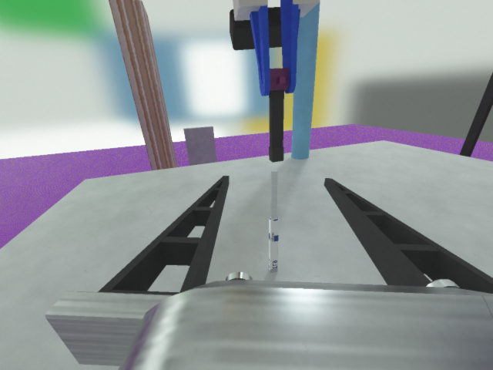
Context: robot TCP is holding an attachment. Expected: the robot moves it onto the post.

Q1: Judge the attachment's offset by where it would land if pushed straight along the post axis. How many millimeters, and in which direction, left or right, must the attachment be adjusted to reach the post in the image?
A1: 1 mm, left
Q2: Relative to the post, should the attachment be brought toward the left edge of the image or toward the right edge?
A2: It should be brought toward the left edge.
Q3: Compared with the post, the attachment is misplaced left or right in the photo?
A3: Right
